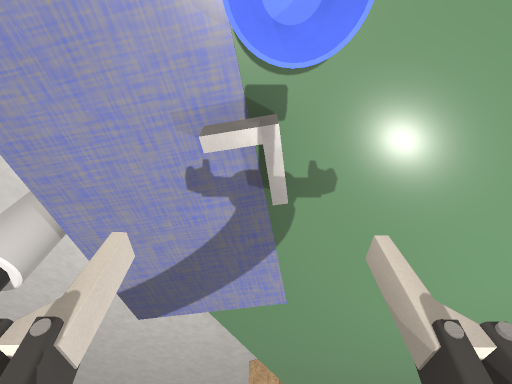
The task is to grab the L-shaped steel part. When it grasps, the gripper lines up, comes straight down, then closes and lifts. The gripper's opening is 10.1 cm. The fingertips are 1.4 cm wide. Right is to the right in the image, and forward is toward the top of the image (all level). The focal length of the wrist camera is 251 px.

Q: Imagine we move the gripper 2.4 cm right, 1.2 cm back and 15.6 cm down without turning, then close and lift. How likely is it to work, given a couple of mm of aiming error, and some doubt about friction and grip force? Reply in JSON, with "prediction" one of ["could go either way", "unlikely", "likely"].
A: {"prediction": "unlikely"}

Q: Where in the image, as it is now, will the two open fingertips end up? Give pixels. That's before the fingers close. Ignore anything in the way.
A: (225, 134) and (329, 136)

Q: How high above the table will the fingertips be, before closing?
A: 1.4 cm

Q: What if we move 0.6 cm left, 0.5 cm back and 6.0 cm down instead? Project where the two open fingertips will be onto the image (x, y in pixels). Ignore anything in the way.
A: (162, 180) and (322, 182)

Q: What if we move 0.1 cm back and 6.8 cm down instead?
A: (174, 168) and (329, 171)

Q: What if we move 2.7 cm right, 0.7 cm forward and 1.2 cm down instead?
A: (197, 214) and (421, 217)

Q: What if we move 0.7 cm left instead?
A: (115, 245) and (353, 247)

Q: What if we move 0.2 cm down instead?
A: (133, 241) and (367, 244)

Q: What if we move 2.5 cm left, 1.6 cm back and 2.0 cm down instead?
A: (106, 238) and (300, 240)
